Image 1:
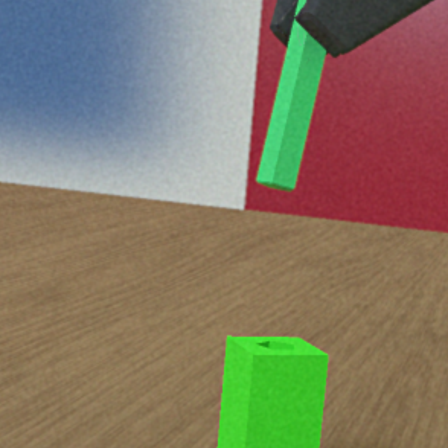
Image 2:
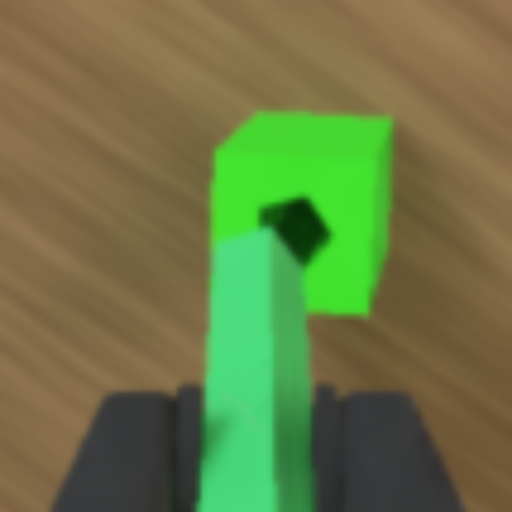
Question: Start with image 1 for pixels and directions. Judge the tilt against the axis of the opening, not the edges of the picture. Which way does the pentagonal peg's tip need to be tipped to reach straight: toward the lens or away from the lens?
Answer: Away from the lens, by 11°.
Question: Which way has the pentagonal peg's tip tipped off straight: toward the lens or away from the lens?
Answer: Toward the lens, by 11°.
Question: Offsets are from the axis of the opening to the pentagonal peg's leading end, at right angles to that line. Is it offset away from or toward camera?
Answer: Toward
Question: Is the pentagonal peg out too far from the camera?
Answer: No
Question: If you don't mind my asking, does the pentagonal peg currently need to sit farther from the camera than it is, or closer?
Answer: farther
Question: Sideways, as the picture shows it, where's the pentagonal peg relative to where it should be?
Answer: Too far left
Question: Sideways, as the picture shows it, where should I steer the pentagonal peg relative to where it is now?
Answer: Further right
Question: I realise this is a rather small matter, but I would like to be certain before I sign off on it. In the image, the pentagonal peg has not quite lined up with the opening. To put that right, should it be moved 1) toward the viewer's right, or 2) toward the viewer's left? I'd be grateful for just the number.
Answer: 1
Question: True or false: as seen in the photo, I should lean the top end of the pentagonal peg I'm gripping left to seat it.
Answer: True
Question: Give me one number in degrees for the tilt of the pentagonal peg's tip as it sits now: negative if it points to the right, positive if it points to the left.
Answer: +8°
